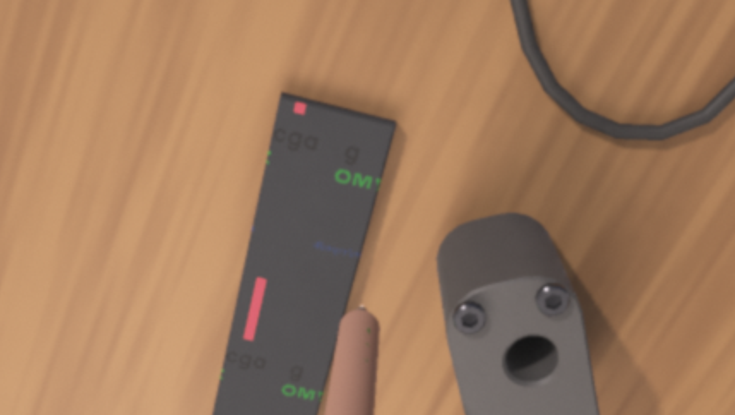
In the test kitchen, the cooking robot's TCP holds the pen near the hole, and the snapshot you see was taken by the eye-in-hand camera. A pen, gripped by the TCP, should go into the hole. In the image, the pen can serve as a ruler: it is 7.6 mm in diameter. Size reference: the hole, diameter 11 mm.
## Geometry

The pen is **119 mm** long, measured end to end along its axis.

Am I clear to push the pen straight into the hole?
No. Tilt the pen's rear end 4° away from the viewer, pivoting on its leading end. Move the pen 32.2 mm to the right and 19.3 mm away from the viewer. Then slide it straight in.
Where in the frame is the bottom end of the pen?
(362, 307)
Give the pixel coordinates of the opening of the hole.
(532, 360)
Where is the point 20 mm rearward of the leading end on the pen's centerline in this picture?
(357, 348)
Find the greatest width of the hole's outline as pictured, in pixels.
54
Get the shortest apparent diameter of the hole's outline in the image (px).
46
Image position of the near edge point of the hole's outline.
(530, 337)
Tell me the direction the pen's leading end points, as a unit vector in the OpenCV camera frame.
[0.05, -0.39, 0.92]
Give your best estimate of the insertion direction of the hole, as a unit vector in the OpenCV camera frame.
[0.02, -0.45, 0.89]
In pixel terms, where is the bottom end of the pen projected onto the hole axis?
(535, 368)
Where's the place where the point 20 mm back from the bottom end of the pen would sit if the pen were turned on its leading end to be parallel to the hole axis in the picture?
(360, 355)
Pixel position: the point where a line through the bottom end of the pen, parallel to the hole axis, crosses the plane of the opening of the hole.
(362, 299)
